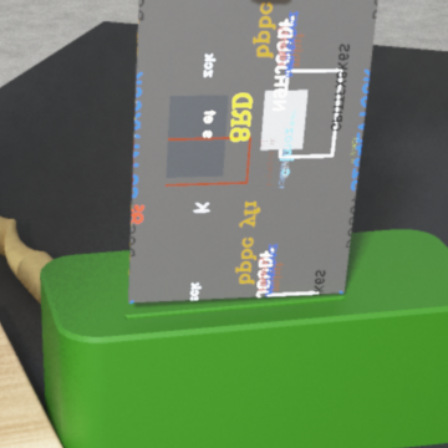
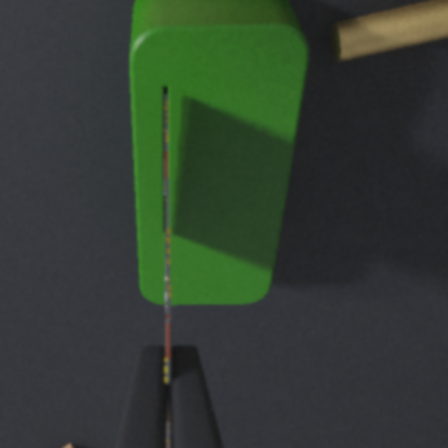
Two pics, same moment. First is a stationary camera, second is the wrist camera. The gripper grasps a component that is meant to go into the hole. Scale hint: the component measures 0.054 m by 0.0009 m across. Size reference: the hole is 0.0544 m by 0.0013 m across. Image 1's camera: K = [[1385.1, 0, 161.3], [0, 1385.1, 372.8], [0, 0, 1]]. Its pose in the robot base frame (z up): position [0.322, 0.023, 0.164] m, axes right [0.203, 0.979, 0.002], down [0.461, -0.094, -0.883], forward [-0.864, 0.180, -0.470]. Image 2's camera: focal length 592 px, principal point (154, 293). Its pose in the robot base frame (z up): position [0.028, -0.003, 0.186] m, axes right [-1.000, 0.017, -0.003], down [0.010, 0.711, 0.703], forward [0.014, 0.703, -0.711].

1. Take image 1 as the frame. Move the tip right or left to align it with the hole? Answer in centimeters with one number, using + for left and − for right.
0.00
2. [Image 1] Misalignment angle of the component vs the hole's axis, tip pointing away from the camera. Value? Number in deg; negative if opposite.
0
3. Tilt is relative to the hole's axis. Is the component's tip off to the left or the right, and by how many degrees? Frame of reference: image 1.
The left, 2°
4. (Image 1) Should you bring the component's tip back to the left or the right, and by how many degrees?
The right, 2°
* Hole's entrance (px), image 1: (237, 307)
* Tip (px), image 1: (237, 297)
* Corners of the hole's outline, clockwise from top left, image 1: (130, 315), (339, 297), (341, 299), (131, 317)
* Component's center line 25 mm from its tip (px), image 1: (245, 200)
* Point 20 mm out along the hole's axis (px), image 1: (239, 231)
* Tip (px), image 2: (166, 171)
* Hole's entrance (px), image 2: (166, 166)
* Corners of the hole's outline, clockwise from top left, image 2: (163, 90), (168, 90), (168, 230), (164, 230)
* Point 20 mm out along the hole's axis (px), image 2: (166, 203)
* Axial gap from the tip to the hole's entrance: 0.26 cm
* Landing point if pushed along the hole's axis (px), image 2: (166, 166)
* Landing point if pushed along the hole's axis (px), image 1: (237, 307)
